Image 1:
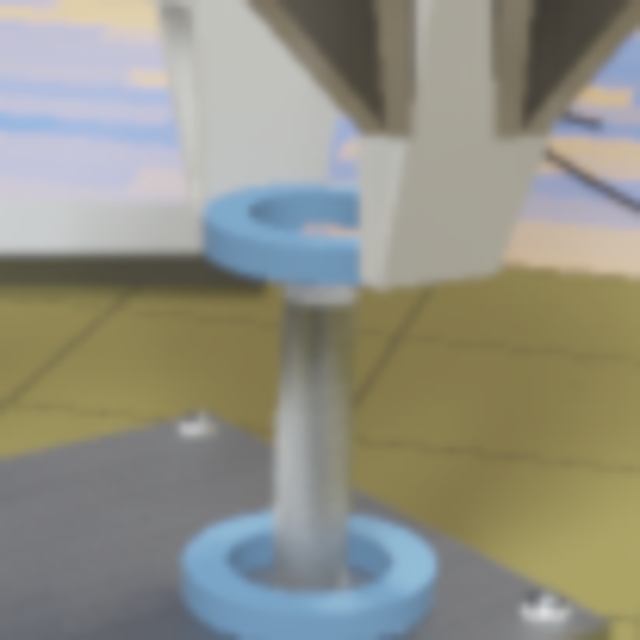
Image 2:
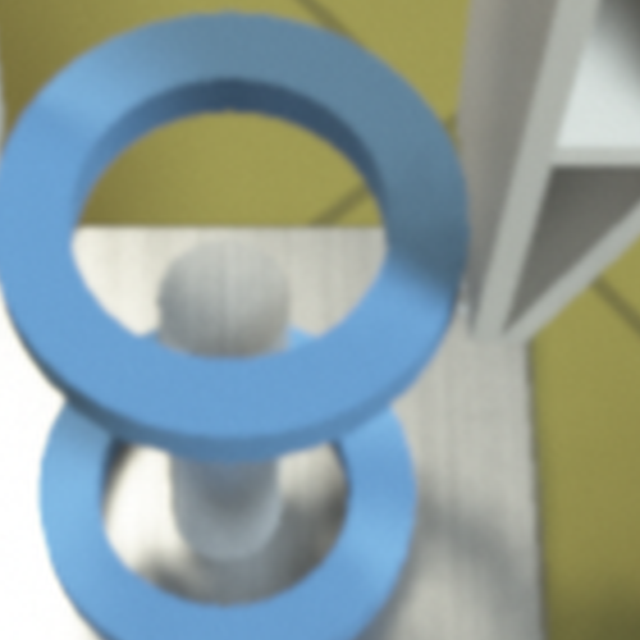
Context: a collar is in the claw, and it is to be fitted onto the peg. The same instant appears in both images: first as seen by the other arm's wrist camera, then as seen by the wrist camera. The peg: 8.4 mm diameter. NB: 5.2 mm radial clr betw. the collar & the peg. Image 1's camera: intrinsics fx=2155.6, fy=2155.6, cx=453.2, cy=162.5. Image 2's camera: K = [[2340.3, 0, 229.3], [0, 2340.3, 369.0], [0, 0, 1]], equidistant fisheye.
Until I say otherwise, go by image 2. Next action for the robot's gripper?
It's lined up and straight, so slide it straight on.
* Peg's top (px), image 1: [319, 293]
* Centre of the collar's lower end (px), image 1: [331, 250]
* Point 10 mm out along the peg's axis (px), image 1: [323, 205]
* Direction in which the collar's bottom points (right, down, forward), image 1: [-0.05, 0.97, 0.23]
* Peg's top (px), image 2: [223, 299]
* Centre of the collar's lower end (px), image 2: [229, 246]
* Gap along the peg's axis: 4.9 mm
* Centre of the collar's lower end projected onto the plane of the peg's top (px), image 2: [229, 283]
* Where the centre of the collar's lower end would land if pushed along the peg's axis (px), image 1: [330, 292]
